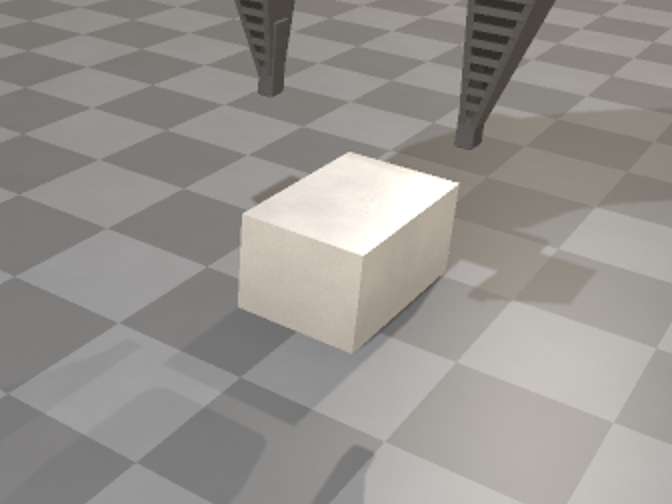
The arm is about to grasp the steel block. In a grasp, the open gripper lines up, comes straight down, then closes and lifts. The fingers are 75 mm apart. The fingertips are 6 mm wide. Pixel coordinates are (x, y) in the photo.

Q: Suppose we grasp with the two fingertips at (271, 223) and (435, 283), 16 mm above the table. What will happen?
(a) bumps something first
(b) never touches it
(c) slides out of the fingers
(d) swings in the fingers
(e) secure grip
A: e
